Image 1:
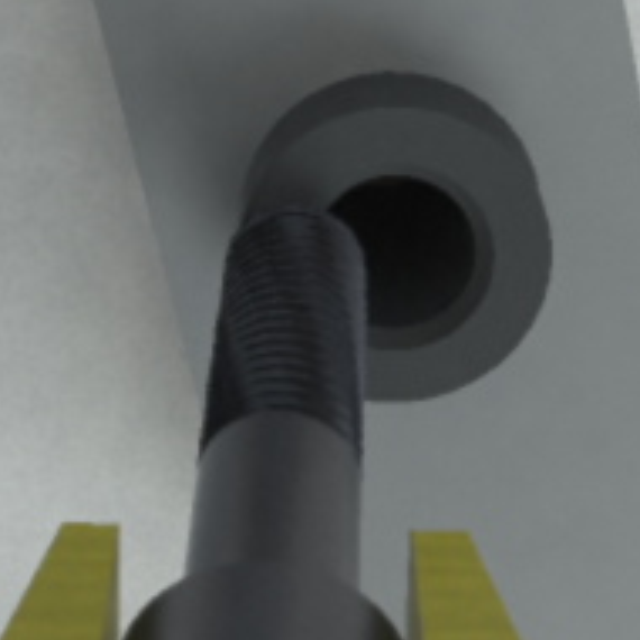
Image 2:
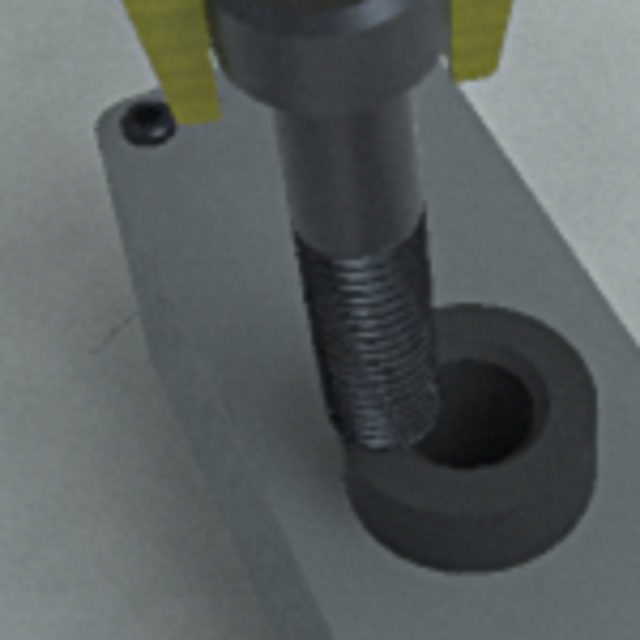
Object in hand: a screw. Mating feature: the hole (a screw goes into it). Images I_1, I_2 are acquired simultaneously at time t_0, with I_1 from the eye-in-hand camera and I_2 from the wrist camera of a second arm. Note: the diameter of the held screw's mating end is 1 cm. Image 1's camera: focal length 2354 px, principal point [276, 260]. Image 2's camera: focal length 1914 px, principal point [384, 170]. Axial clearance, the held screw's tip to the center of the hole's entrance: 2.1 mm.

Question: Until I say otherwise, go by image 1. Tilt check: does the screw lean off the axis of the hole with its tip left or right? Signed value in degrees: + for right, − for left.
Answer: 1.8

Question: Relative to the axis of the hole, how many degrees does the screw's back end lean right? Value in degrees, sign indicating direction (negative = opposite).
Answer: -1.8

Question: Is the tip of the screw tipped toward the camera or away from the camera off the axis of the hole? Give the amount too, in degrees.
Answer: 6.4 degrees toward
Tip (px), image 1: [295, 265]
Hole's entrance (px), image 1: [394, 258]
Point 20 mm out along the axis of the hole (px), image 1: [405, 369]
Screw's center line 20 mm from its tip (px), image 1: [284, 411]
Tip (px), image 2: [383, 403]
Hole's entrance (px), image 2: [466, 404]
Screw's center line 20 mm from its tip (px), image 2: [365, 268]
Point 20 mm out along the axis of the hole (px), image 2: [457, 247]
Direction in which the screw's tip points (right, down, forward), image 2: [0.07, 0.60, 0.79]
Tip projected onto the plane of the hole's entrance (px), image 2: [385, 418]
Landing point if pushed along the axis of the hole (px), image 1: [295, 255]
